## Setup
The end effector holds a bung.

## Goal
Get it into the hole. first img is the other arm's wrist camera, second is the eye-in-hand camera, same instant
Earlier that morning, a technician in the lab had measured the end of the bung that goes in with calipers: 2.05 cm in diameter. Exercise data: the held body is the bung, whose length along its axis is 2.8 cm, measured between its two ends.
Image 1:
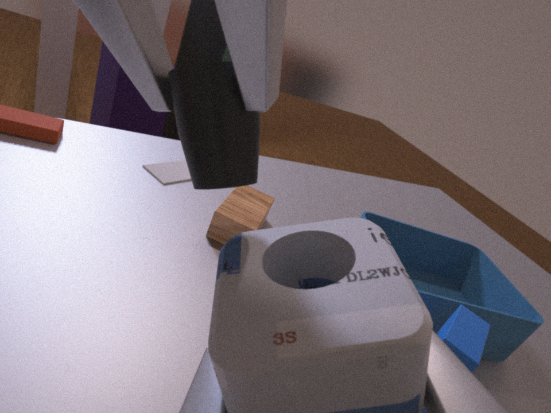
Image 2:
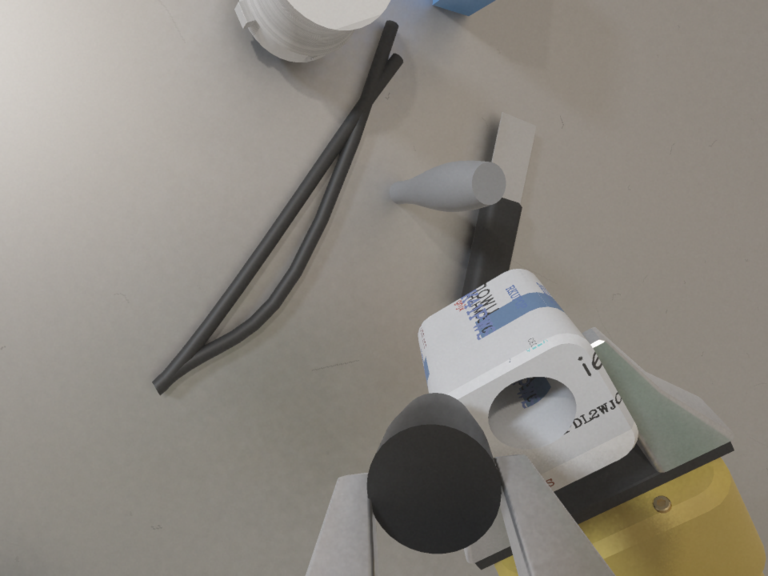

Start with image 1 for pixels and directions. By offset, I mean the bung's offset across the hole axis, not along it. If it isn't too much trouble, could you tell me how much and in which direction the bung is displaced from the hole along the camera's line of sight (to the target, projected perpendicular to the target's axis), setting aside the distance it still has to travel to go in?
19 mm away from the camera
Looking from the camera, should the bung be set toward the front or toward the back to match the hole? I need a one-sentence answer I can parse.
It should be set toward the front.
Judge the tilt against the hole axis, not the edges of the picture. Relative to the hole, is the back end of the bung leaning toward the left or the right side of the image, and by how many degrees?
Toward the right side, 3.9 degrees
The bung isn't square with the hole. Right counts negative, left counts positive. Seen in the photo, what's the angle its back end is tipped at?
-3.9°
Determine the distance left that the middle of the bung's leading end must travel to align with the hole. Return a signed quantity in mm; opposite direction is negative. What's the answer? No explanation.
-17
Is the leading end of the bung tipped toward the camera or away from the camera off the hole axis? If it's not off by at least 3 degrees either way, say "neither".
Toward
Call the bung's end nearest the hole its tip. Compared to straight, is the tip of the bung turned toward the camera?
Yes
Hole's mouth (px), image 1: [308, 256]
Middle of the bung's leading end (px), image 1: [225, 185]
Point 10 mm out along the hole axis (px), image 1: [304, 219]
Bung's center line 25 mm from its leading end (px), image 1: [215, 84]
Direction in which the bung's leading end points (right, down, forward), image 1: [0.09, 0.98, 0.16]
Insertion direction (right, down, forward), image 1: [0.12, 0.86, 0.49]
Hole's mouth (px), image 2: [532, 414]
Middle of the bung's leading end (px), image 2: [436, 429]
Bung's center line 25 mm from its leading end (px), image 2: [433, 481]
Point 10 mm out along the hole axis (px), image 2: [545, 441]
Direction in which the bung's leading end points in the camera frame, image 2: [0.12, -0.08, 0.99]
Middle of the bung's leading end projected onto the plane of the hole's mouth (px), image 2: [429, 396]
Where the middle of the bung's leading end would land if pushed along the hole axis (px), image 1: [234, 224]
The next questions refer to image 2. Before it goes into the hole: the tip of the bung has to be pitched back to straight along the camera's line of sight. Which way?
Toward the lens
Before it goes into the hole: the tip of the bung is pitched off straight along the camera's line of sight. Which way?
Away from the lens
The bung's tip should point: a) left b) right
a
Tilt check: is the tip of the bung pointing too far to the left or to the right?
right
